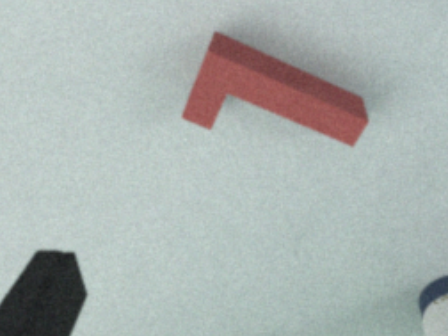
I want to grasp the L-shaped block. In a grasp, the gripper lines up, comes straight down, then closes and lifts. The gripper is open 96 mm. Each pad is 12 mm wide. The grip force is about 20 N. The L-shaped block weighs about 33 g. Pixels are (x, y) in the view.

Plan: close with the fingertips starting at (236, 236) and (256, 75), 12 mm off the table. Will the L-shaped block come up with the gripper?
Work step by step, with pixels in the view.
Way in: a finger hits the L-shaped block at (241, 82).
Answer: No.
